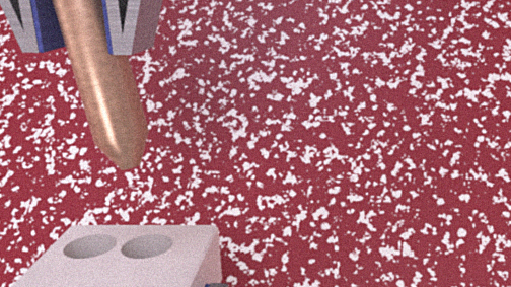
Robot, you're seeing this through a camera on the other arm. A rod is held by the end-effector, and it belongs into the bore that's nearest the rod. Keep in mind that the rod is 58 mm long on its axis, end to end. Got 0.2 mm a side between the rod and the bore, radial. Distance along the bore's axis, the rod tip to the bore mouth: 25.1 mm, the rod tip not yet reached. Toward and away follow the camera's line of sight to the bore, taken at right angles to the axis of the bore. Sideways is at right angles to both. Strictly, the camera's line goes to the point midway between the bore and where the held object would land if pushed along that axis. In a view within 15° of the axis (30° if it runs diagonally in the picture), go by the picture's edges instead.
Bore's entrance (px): (147, 246)
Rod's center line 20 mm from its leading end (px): (109, 94)
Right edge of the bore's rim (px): (173, 241)
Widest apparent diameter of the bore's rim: 53 px
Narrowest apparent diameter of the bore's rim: 23 px
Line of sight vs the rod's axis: 84°
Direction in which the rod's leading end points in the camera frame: [0.23, 0.96, 0.13]
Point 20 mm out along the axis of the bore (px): (139, 180)
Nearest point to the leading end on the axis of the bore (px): (137, 162)
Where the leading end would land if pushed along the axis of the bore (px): (141, 252)

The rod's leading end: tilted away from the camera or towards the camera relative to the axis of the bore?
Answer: Towards

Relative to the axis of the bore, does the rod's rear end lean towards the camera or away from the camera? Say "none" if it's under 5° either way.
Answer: Away

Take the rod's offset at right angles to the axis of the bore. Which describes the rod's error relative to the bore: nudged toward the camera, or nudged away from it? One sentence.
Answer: It's nudged toward the camera.

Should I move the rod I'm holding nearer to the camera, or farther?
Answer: I should move it farther.

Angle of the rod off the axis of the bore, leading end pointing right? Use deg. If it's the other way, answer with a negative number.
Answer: +9

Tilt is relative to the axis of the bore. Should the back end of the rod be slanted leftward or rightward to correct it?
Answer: It should be slanted rightward.
